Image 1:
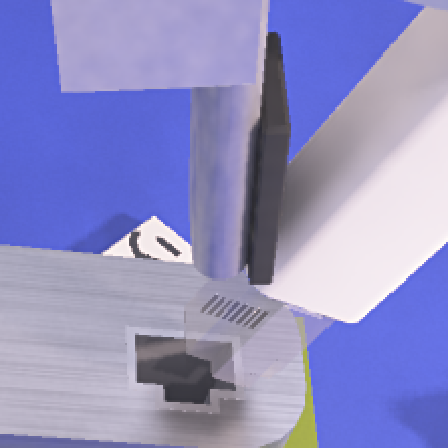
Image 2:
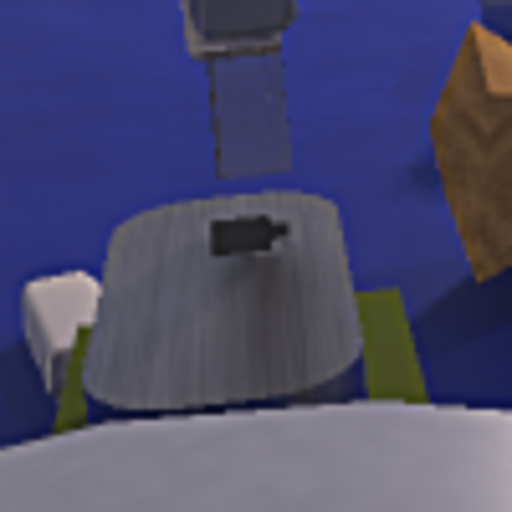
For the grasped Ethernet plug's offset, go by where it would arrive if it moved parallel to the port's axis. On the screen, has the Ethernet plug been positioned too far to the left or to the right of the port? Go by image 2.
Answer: It has been positioned too far to the right.
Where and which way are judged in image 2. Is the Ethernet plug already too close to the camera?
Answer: No
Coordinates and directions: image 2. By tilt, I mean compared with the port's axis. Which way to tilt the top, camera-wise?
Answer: Toward the camera.
